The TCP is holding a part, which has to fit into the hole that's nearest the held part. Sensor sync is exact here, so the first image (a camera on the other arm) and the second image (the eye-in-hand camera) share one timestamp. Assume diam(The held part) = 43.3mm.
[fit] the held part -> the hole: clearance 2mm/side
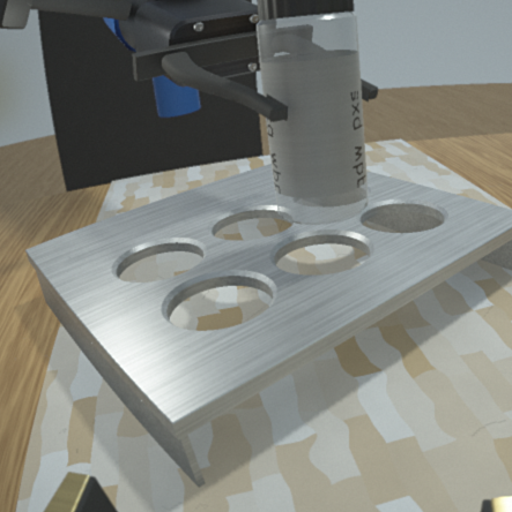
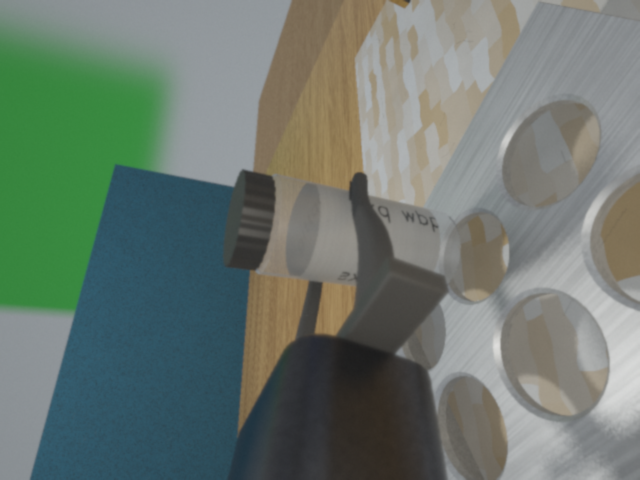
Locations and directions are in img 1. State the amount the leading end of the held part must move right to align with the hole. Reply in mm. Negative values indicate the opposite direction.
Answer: -2.4

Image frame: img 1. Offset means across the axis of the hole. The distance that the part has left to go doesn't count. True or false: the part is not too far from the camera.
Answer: False

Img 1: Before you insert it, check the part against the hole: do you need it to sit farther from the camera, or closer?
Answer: Closer

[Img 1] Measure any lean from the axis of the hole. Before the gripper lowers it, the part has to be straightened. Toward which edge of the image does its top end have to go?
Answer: Right
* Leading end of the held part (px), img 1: (323, 208)
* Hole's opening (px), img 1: (321, 250)
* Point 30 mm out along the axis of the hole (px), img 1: (317, 192)
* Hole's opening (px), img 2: (469, 255)
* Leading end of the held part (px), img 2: (433, 253)
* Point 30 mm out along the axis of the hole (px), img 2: (421, 247)
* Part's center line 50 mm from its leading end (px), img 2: (345, 237)
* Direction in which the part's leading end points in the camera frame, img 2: [0.92, 0.16, 0.36]
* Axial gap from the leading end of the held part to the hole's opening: 21.4 mm
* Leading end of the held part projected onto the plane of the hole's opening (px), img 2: (466, 258)
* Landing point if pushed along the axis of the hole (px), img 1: (326, 249)

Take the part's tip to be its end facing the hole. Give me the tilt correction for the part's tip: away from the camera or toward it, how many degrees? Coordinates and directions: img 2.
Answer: Toward the camera, 2°

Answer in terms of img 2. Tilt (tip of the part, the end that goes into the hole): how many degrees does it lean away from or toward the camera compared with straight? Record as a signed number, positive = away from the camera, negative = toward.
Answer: 2°
